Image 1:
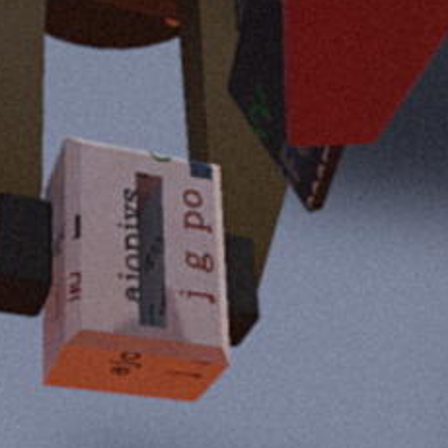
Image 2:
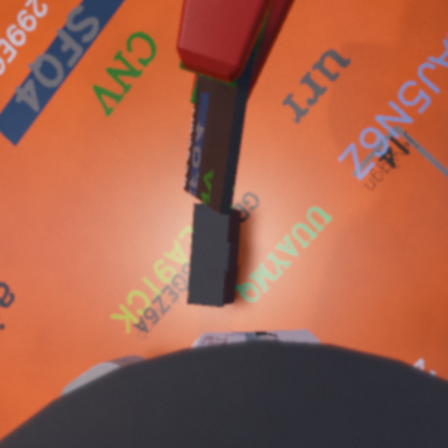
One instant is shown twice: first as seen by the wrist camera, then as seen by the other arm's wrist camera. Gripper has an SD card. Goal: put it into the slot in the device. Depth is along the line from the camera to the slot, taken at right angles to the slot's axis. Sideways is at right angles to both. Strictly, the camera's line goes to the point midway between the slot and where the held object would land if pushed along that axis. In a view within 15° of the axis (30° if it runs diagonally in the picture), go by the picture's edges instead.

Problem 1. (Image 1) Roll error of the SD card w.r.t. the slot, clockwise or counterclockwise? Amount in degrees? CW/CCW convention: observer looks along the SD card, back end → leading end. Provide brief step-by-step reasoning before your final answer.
Across its leading end, its midline runs from (265, 150) to (279, 147)
Matched to the slot, that would run from (264, 148) to (280, 149)
So it's rolled about 20° counterclockwise
=> counterclockwise, 20°

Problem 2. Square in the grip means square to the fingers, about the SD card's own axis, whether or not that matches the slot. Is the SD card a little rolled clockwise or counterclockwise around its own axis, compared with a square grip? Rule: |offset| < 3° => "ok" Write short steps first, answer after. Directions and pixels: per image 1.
Across its leading end, its midline runs from (265, 150) to (279, 147)
Square in the fingers, that would run from (264, 148) to (280, 149)
So it's rolled about 21° counterclockwise
=> counterclockwise

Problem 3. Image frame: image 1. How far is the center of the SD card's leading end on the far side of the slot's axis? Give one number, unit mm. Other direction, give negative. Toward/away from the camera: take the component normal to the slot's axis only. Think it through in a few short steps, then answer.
Image 1: leading end at (272, 148), slot at (150, 248)
Image 2: leading end at (205, 202), slot at (256, 338)
Let g be the gap along the axis, d the offset away from image 1's camera, and s the offset to the right in image 1
s ≈ 6.6 mm
In image 1 it looks 19.4 mm out along the axis: 0.59 g + 0.81 d - 0.03 s = 19.4
In image 2 it looks 24.9 mm out along the axis: 1.0 g - 0.09 d + 0.05 s = 24.9
Solving: g = 25.1 mm, d = 5.9 mm
=> 5.9

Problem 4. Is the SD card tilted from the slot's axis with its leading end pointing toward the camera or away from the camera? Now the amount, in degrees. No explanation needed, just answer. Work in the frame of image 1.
toward, 6°

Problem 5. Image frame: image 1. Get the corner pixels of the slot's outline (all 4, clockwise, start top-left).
(135, 171), (162, 176), (167, 328), (139, 325)

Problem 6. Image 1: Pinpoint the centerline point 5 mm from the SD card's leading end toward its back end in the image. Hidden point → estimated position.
(281, 117)

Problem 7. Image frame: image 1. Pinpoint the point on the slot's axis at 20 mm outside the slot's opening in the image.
(197, 171)

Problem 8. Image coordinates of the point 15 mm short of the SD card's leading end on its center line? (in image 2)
(216, 116)

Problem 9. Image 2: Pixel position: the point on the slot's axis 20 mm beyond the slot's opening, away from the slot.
(253, 230)

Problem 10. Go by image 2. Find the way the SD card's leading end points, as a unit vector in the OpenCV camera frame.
[-0.16, 0.94, 0.31]

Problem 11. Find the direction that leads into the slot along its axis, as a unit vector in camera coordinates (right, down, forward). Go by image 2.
[0.03, 0.99, 0.11]

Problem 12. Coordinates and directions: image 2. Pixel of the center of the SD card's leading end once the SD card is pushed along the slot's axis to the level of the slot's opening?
(210, 340)

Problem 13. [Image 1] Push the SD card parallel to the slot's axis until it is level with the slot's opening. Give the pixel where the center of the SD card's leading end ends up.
(203, 247)
